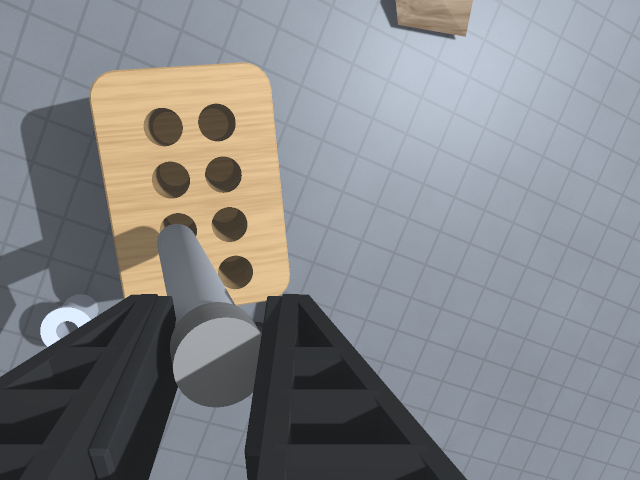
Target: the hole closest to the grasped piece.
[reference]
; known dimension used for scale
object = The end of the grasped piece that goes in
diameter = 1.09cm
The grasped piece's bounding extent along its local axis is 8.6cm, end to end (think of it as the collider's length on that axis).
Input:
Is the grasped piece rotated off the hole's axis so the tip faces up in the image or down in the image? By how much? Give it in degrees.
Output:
0 deg

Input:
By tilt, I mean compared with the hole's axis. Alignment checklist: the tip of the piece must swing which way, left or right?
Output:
right

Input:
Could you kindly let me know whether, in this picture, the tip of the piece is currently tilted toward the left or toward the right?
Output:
The tip is tilted toward the left.

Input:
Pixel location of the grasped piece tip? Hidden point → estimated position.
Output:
(176, 242)

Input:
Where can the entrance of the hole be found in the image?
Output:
(178, 230)

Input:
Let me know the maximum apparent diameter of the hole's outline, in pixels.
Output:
37 px

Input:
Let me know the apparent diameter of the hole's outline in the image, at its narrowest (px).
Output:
35 px

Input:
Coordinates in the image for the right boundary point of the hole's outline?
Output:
(197, 230)

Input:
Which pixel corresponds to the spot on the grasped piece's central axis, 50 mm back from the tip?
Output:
(194, 290)

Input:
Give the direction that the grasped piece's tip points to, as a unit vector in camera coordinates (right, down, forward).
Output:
[-0.32, -0.19, 0.93]

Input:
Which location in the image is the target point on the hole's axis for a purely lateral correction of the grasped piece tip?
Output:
(176, 242)

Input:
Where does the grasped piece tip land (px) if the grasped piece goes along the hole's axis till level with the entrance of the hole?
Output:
(178, 230)

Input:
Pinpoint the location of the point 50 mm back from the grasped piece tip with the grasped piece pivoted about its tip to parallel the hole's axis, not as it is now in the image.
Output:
(168, 292)
